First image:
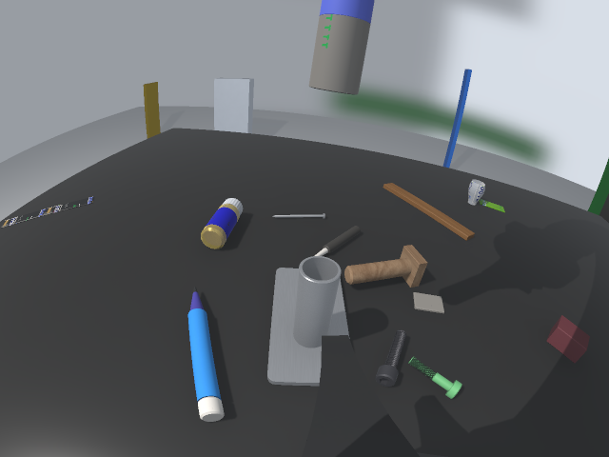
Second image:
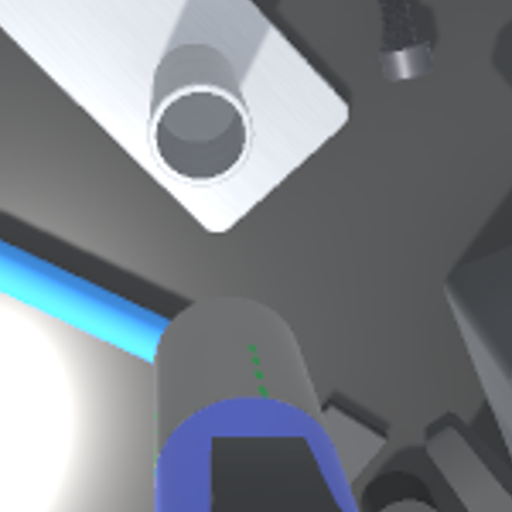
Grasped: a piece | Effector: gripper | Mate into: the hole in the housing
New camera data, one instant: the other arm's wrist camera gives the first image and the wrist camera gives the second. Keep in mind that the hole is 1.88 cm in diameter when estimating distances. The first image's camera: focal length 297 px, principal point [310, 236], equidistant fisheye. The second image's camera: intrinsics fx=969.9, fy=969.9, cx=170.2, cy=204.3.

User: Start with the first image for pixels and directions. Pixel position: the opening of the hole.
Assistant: [320, 268]
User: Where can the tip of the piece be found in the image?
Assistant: [333, 90]
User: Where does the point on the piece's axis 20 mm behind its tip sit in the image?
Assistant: [341, 38]
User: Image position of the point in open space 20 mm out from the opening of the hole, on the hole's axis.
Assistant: [324, 236]
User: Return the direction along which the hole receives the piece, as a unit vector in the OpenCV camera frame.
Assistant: [-0.09, 0.83, 0.55]
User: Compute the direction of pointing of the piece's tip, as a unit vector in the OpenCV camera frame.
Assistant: [-0.14, 0.84, 0.53]
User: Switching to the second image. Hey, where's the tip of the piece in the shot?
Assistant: [226, 364]
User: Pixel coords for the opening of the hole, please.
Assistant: [200, 136]
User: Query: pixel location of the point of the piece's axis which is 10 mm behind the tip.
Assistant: [233, 400]
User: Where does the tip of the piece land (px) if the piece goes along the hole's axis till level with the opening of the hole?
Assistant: [203, 171]
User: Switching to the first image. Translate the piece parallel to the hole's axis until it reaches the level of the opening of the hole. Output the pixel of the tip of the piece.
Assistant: [311, 275]
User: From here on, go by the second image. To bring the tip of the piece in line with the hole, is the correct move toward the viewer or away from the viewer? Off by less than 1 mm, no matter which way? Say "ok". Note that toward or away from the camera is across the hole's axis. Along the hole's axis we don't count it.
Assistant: toward
